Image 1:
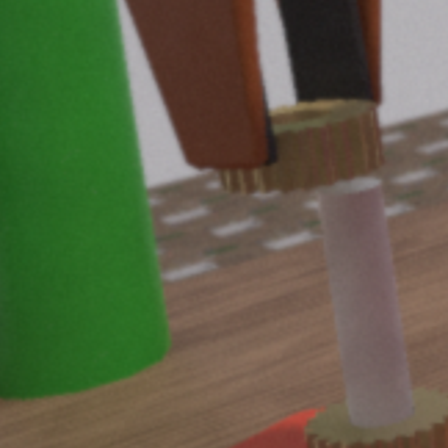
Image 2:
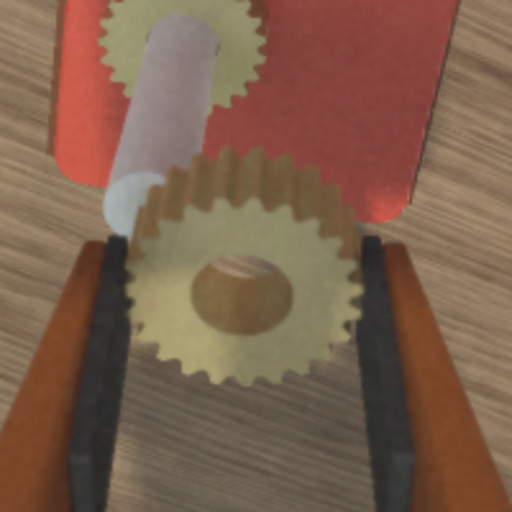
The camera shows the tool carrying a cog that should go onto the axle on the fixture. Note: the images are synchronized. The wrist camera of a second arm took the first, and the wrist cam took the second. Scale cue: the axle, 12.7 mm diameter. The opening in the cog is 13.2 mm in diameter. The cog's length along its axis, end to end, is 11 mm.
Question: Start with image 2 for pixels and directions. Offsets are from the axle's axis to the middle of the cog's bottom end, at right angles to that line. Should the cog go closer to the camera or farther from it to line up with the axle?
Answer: Farther
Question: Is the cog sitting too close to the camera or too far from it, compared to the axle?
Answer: Too close
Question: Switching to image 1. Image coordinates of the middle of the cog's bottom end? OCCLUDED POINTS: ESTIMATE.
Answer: (303, 173)
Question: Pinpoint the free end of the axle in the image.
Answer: (348, 186)
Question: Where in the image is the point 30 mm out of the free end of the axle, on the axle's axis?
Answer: (325, 34)
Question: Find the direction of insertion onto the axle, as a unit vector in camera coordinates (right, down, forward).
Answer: [0.13, 0.98, 0.13]
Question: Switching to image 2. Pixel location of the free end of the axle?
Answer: (147, 209)
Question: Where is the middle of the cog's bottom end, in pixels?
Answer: (246, 239)
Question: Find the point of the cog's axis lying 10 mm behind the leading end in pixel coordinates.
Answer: (242, 291)
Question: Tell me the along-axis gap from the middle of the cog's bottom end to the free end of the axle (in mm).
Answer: 6.2
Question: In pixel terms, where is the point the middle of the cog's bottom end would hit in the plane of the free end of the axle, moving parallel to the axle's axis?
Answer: (248, 210)
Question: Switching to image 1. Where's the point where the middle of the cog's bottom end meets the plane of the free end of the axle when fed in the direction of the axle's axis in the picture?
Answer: (308, 206)
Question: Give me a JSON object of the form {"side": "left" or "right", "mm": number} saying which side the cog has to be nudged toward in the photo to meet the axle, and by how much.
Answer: {"side": "right", "mm": 8.0}
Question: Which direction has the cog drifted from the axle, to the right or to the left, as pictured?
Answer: It has drifted to the left.
